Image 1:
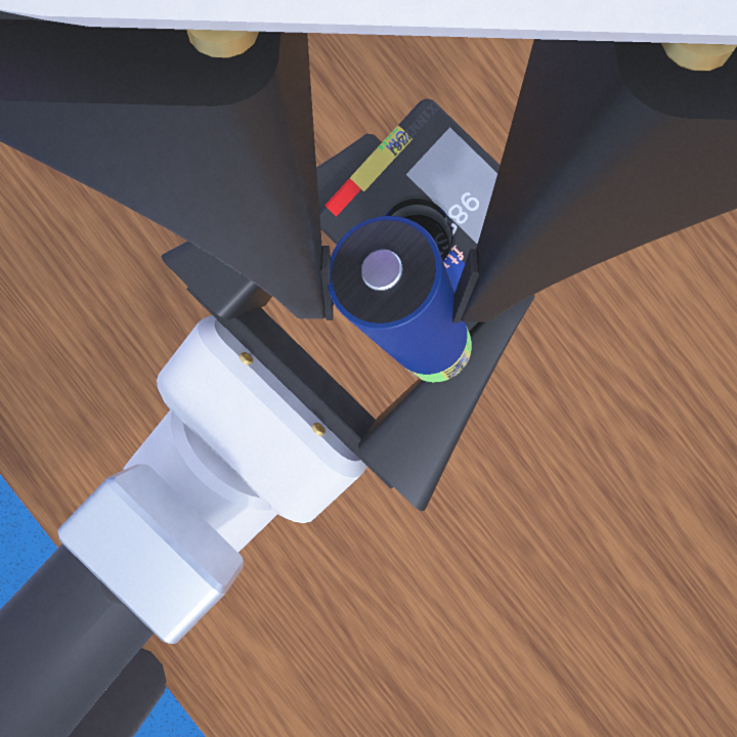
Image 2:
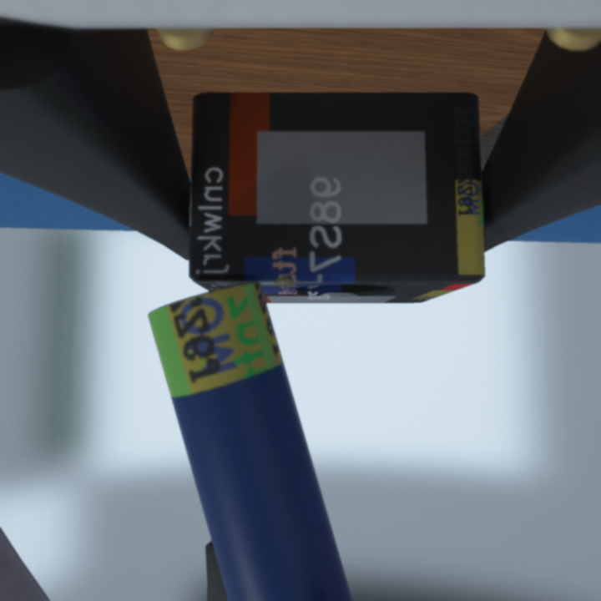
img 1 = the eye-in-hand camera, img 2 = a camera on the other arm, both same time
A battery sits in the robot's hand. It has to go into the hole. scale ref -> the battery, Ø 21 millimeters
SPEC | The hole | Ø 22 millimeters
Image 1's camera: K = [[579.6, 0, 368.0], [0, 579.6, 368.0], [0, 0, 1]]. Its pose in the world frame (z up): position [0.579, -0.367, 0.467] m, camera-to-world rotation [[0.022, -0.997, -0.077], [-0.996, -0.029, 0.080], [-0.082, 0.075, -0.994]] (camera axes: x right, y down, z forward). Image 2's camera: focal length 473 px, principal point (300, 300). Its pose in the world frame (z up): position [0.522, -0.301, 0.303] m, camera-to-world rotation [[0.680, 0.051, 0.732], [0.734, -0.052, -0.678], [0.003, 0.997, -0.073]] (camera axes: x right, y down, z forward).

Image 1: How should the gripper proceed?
Tilt the battery's rear end 8.8 deg to the right and 14.1 deg toward the bottom of the picture, pivoting on its tip. Move the battery 6.0 mm to the left and 32.3 mm toward the top of the picture. Then guide it straight in.
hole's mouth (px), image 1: (415, 236)
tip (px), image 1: (435, 346)
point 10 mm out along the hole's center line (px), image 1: (415, 231)
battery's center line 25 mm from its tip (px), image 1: (422, 327)
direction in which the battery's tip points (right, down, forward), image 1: [0.24, 0.16, 0.96]
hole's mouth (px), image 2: (342, 291)
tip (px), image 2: (205, 297)
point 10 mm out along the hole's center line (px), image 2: (342, 336)
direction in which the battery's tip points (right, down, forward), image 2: [-0.28, -0.96, 0.02]
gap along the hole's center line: 3.4 mm
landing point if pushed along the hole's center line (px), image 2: (205, 279)
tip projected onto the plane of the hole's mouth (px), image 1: (435, 346)

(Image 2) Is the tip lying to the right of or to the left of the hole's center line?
left

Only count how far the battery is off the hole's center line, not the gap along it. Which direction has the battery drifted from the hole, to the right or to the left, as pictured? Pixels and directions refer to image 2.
It has drifted to the left.
